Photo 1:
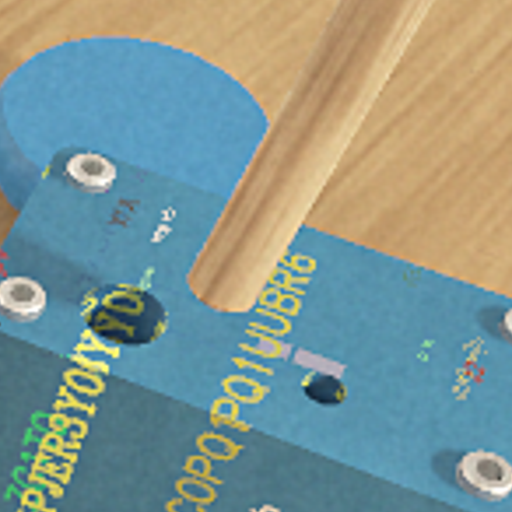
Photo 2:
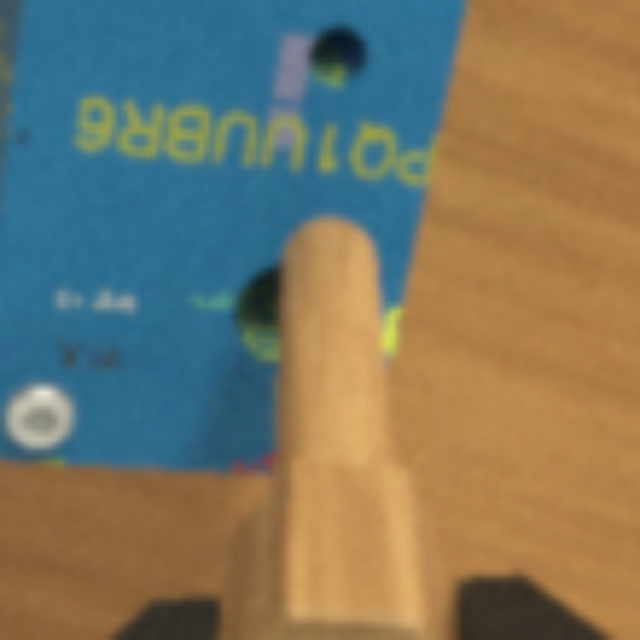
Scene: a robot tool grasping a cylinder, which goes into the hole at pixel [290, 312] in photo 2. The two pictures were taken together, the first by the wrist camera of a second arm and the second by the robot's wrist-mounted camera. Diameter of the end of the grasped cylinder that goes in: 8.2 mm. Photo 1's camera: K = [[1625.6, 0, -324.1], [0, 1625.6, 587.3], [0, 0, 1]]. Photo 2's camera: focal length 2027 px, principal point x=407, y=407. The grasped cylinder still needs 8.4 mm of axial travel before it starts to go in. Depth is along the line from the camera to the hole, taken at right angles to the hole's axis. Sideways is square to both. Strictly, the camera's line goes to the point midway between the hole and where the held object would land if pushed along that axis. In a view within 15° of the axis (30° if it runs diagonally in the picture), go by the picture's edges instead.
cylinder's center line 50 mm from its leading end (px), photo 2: x=337, y=514
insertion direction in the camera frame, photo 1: [-0.04, 0.58, 0.82]
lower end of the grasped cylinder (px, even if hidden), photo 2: x=329, y=261

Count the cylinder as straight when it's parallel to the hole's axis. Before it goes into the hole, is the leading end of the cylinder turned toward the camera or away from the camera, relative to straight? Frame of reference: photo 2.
away

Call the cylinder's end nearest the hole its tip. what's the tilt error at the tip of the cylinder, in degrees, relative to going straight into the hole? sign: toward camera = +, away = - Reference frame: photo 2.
-10°
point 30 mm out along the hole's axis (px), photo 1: x=199, y=114

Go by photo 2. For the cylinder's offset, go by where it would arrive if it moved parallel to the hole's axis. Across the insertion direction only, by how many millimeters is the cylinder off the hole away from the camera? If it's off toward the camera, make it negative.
-8 mm

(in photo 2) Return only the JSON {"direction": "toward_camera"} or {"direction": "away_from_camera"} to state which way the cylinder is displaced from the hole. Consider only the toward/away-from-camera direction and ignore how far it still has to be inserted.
{"direction": "toward_camera"}
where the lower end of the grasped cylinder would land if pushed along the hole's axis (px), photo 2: x=312, y=221
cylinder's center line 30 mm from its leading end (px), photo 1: x=349, y=63
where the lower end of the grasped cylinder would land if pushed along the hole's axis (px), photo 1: x=196, y=343
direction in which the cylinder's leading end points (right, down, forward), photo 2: [-0.05, -0.39, 0.92]
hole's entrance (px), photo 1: x=124, y=313

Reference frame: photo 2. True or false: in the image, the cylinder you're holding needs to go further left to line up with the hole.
True

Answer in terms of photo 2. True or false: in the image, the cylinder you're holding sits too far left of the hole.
False
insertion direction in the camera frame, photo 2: [-0.21, -0.49, 0.84]
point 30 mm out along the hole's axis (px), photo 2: x=353, y=484
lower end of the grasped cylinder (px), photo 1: x=218, y=293

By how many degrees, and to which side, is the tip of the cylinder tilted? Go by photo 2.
7° to the right

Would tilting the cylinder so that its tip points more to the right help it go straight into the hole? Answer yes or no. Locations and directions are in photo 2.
no

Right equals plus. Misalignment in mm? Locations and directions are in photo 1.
9 mm

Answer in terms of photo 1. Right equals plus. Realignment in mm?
-9 mm
